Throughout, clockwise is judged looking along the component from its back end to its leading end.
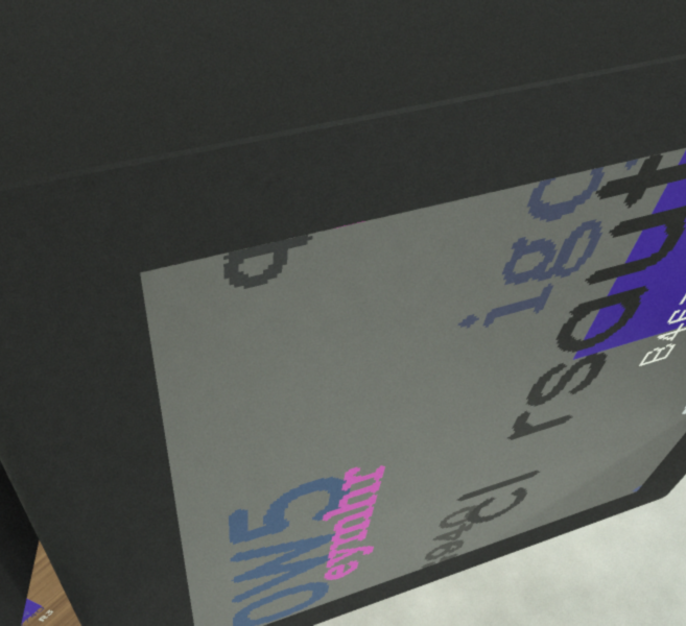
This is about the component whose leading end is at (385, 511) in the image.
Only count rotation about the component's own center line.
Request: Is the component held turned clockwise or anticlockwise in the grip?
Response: Anticlockwise

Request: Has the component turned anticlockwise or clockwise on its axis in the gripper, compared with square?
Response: Anticlockwise
